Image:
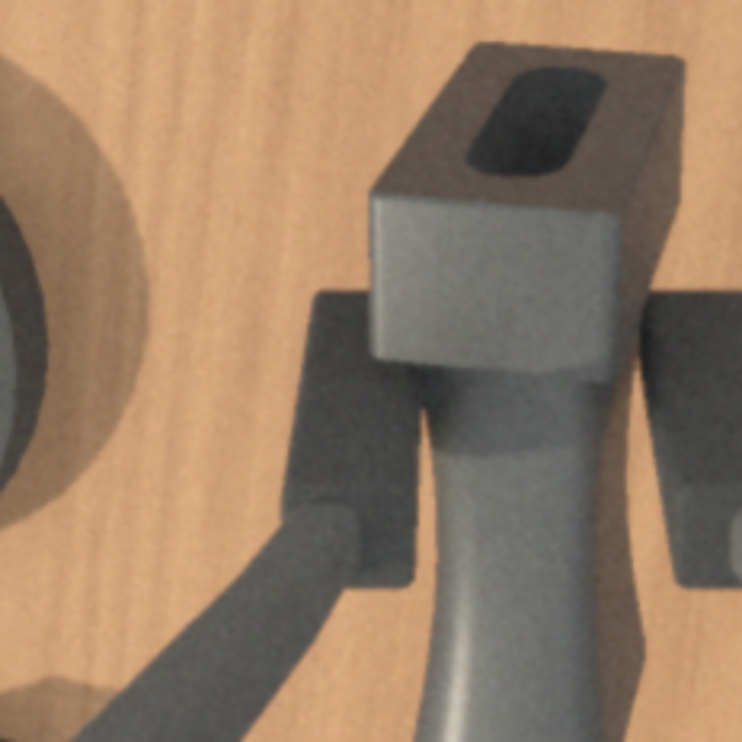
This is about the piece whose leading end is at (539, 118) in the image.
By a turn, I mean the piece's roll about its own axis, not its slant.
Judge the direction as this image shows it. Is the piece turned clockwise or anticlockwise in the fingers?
Clockwise
